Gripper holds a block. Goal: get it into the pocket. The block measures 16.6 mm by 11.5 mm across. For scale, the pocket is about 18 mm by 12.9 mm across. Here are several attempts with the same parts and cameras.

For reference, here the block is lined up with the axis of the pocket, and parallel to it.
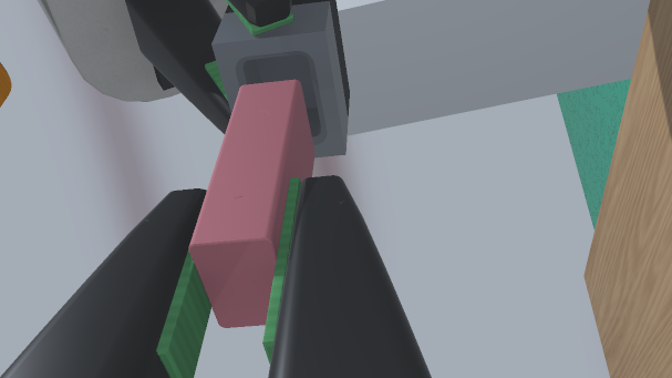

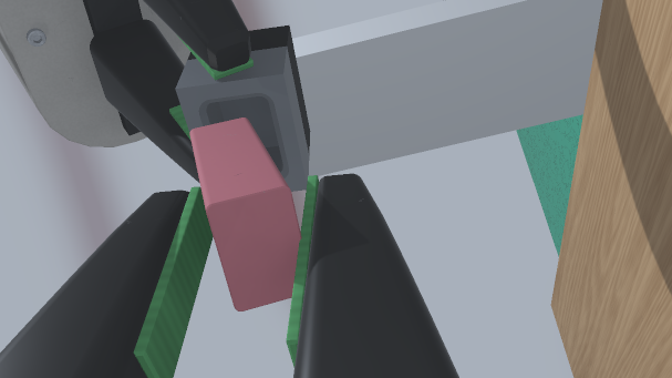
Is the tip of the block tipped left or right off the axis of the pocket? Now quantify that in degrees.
left, 9°
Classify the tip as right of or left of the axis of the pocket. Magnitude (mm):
left, 2.2 mm
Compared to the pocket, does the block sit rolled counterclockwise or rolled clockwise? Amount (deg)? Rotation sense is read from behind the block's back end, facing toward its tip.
0°
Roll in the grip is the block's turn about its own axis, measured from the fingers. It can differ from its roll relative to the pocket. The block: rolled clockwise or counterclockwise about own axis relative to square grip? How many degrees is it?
counterclockwise, 3°
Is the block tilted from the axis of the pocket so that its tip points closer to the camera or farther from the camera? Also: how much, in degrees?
farther, 17°
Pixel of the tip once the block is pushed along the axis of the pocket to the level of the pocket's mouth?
[234, 139]

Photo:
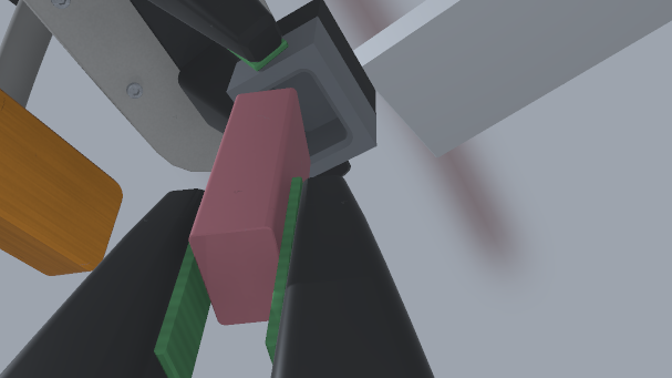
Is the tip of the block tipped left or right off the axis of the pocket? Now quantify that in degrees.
0°
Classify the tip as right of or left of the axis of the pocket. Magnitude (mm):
left, 5.4 mm
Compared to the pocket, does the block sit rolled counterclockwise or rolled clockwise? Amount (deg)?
clockwise, 22°
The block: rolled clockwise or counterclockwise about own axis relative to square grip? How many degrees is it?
0°
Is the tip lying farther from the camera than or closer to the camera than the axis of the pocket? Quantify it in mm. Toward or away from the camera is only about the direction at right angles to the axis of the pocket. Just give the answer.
closer, 4.8 mm
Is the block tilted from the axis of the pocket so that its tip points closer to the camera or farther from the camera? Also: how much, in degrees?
farther, 3°
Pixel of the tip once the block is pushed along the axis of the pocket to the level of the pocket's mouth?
[282, 94]

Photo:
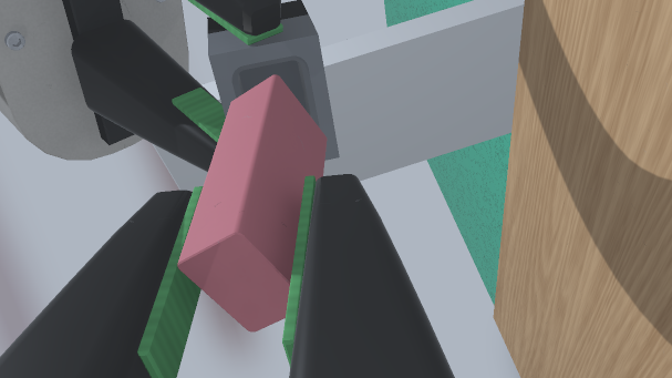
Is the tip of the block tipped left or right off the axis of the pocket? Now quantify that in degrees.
right, 13°
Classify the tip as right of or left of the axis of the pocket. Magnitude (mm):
left, 0.3 mm
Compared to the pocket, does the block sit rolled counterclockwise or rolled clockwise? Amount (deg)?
counterclockwise, 26°
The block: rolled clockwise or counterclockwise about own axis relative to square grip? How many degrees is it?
counterclockwise, 26°
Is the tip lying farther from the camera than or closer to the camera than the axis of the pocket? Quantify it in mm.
closer, 1.9 mm
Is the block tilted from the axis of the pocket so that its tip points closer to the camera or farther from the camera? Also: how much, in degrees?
closer, 5°
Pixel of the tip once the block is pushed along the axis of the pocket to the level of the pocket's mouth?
[274, 101]
